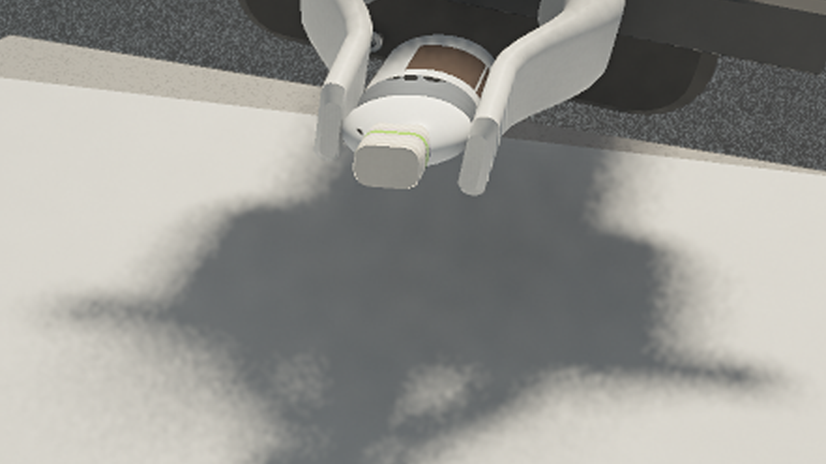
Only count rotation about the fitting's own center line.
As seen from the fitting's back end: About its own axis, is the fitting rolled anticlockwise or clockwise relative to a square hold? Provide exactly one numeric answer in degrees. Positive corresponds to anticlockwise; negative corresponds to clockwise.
-9

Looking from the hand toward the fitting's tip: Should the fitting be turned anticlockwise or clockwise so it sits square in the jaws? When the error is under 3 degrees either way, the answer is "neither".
Anticlockwise

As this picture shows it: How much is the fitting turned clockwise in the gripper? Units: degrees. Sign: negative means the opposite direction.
-9
